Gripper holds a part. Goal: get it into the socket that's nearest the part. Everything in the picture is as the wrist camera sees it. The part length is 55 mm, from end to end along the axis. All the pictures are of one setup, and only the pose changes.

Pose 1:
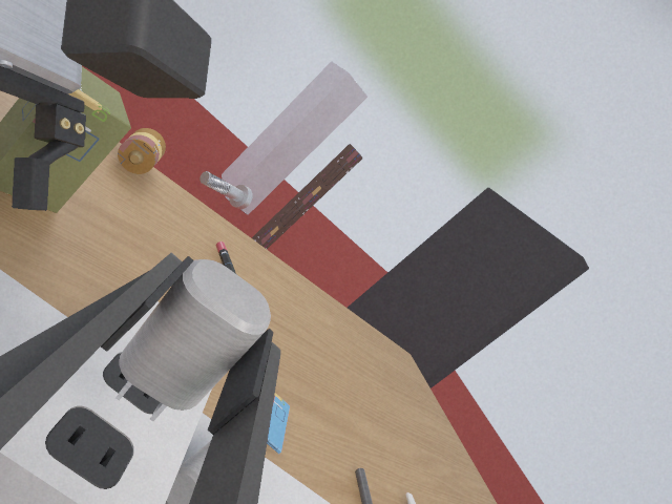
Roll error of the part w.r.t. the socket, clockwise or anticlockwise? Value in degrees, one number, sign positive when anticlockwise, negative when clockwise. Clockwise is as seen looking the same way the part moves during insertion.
0.0
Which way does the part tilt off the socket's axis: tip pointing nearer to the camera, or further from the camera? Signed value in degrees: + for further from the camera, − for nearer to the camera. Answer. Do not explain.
8.1
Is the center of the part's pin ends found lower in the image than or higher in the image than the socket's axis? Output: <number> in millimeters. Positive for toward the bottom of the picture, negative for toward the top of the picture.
0
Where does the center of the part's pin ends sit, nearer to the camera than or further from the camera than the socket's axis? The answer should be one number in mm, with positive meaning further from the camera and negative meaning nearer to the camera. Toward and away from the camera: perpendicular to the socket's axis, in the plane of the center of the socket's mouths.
0
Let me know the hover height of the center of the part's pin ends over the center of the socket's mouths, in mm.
24 mm

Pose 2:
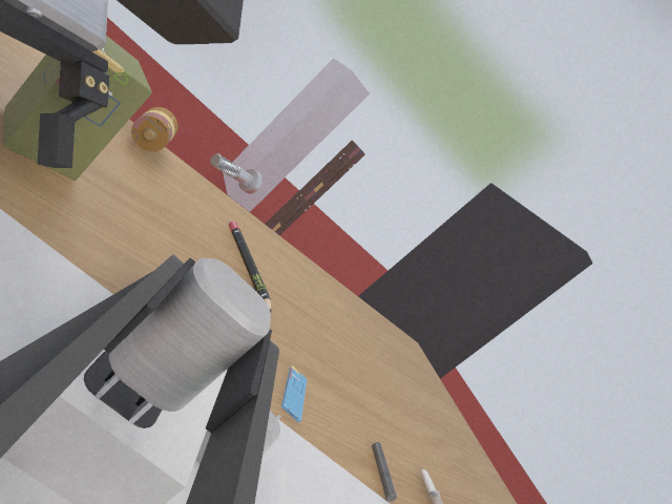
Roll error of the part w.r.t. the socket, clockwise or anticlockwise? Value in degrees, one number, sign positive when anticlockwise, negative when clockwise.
0.0
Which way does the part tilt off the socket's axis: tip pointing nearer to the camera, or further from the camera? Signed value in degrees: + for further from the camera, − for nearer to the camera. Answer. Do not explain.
0.0
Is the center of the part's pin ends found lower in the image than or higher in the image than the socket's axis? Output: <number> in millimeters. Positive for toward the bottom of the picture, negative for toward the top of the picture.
2
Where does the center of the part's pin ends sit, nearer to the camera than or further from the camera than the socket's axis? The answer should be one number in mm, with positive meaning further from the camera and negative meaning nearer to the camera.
-10
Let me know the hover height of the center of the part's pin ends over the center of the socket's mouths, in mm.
1 mm

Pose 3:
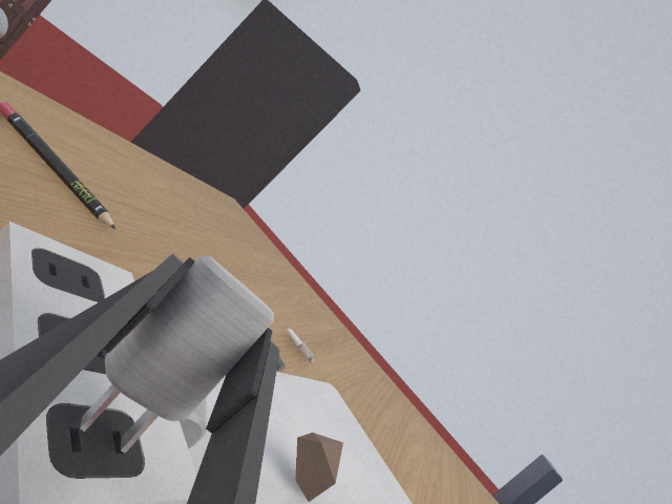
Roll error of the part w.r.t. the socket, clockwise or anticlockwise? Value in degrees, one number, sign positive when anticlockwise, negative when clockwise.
-26.1
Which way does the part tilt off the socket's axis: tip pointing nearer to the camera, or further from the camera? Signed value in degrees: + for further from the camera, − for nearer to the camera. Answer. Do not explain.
-14.2
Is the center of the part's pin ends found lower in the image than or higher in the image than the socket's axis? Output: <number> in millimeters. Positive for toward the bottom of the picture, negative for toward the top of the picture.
0
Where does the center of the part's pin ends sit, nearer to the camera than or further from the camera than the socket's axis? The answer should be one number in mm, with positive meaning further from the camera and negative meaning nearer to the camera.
0
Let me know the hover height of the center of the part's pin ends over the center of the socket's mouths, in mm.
2 mm

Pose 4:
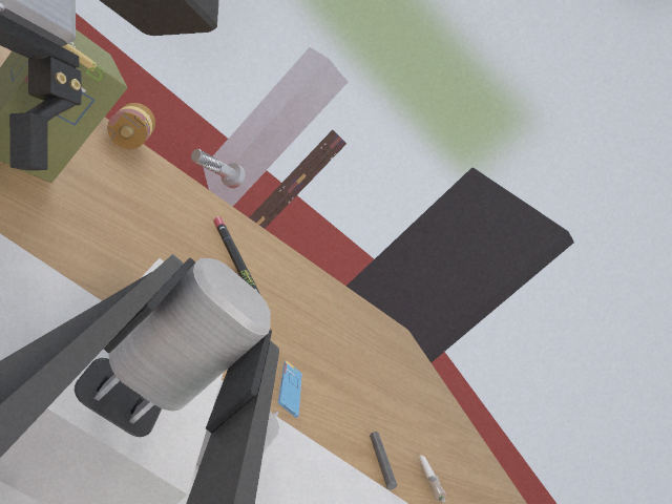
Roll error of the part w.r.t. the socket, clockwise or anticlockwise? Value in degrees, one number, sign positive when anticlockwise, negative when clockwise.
1.3
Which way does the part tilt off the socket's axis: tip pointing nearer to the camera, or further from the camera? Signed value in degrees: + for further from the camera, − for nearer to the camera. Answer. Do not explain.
0.8
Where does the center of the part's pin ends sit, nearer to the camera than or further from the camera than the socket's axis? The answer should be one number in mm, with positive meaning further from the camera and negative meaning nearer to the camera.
-5
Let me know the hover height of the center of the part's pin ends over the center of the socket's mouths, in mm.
1 mm

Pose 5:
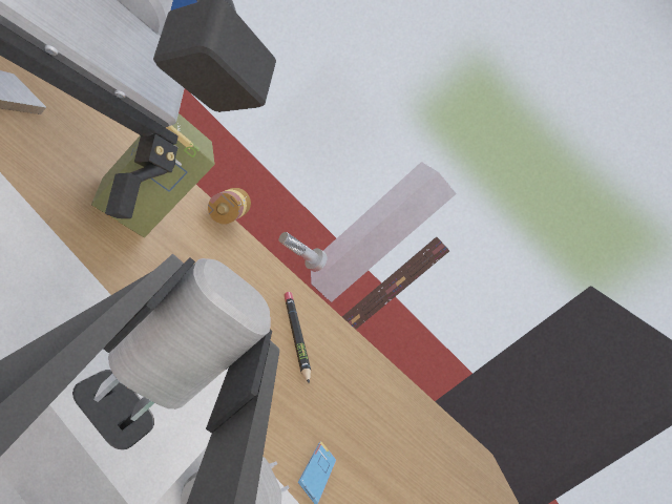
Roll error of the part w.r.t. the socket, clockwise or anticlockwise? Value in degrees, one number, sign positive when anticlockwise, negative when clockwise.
28.9
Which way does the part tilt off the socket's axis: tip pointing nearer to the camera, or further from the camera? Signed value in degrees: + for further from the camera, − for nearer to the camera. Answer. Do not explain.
0.3
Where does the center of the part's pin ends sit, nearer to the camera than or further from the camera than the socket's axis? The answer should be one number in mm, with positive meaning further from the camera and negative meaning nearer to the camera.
-11
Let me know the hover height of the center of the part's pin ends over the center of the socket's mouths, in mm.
12 mm
